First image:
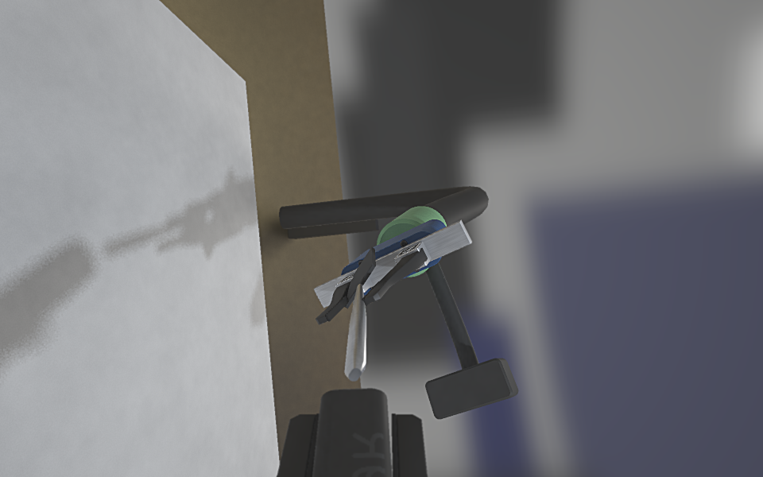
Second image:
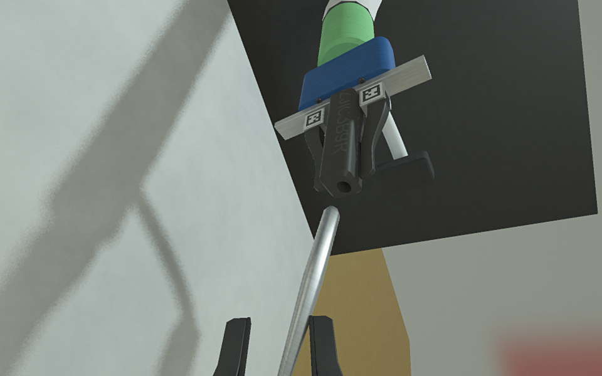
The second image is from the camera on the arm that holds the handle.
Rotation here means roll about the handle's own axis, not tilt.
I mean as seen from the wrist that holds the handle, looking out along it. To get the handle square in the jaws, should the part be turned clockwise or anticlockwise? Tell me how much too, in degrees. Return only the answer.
28 degrees anticlockwise
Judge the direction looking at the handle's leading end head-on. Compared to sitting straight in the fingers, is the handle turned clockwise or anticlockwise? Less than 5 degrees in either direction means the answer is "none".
anticlockwise
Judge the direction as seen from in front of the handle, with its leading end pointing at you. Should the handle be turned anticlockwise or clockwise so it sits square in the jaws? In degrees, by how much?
28 degrees clockwise
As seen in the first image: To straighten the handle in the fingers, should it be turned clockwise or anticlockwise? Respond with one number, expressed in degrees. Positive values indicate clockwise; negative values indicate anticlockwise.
28
